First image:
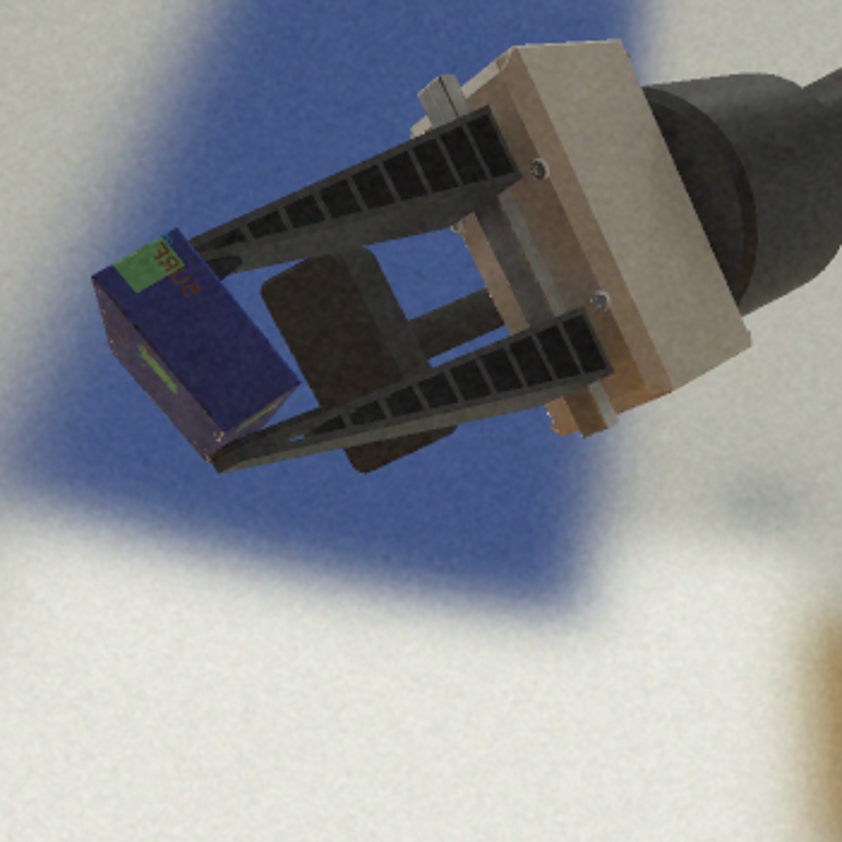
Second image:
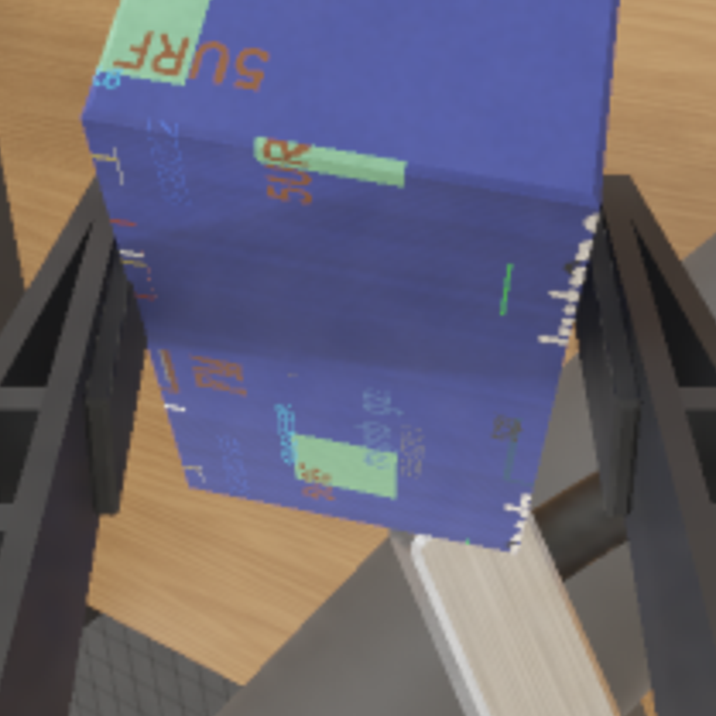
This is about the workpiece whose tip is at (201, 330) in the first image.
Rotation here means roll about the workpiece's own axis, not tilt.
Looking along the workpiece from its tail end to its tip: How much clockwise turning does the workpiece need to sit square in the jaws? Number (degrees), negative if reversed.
-11

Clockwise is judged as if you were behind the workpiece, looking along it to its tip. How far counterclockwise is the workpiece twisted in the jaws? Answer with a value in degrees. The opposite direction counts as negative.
-11
